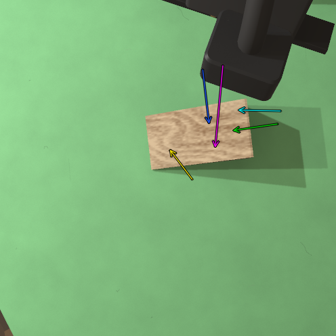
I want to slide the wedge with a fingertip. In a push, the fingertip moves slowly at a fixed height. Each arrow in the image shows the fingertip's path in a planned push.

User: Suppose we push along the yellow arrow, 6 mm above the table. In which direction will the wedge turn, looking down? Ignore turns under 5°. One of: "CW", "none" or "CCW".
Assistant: CW
